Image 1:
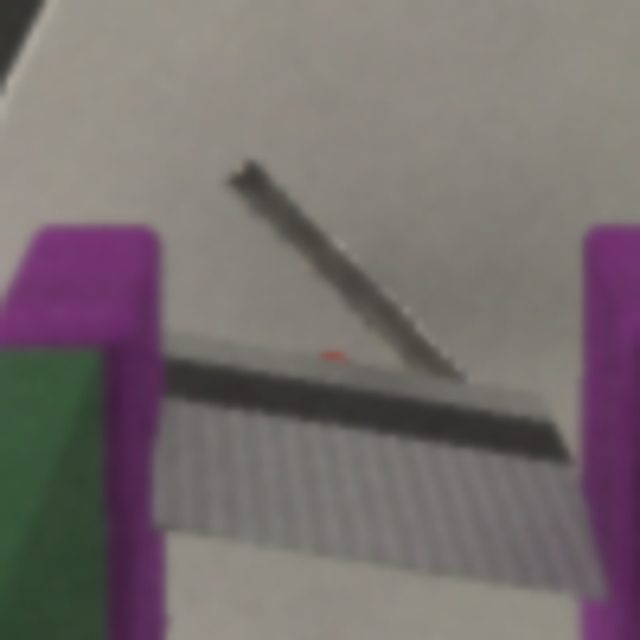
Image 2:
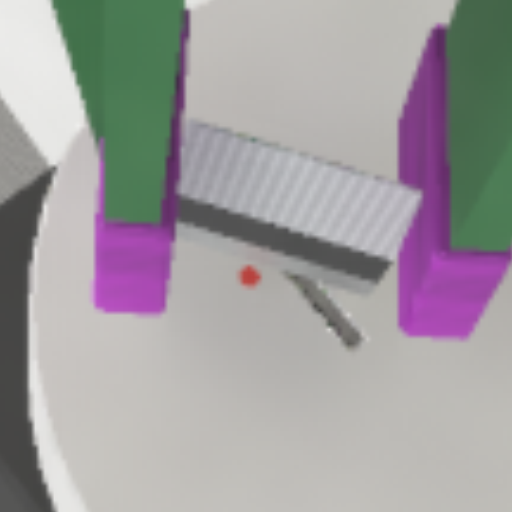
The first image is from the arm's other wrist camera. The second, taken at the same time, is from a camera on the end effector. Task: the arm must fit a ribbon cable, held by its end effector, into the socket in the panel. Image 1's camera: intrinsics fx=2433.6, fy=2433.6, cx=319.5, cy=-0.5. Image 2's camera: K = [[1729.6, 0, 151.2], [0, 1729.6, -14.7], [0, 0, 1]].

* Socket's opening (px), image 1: (385, 319)
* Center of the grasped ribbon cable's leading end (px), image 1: (348, 366)
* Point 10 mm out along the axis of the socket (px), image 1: (394, 378)
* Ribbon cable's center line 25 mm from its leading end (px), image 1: (395, 561)
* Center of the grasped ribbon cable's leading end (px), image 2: (261, 261)
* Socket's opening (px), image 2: (280, 253)
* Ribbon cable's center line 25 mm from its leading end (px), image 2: (311, 159)
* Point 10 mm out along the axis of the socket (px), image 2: (294, 213)
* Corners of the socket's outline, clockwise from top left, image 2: (198, 173), (212, 163), (365, 337), (351, 348)
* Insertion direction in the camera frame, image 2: [-0.06, 0.50, 0.86]
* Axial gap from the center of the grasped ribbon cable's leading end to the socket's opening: 2.3 mm
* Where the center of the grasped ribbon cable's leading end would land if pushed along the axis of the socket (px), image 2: (258, 270)
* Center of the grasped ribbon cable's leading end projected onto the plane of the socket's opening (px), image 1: (347, 352)

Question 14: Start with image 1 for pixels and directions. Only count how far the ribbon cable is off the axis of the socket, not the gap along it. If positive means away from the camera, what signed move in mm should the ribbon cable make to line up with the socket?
-1.6 mm

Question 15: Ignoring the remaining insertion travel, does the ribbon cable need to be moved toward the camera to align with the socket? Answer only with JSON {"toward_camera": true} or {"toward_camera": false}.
{"toward_camera": true}

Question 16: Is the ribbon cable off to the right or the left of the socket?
It's off to the left.

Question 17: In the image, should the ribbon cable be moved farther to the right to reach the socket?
Yes

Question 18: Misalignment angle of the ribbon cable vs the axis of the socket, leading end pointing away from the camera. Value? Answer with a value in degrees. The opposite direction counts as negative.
-2

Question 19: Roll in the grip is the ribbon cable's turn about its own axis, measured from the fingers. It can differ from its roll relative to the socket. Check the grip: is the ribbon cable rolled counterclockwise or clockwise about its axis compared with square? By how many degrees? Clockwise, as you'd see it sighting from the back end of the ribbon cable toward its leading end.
Clockwise, 12 degrees

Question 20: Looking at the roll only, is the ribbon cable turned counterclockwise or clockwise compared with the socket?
Counterclockwise

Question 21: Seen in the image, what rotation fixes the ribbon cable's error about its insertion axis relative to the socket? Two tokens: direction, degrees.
clockwise 35

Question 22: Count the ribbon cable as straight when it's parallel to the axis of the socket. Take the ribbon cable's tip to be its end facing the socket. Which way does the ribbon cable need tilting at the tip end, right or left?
Right

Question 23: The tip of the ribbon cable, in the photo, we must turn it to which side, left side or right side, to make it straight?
right
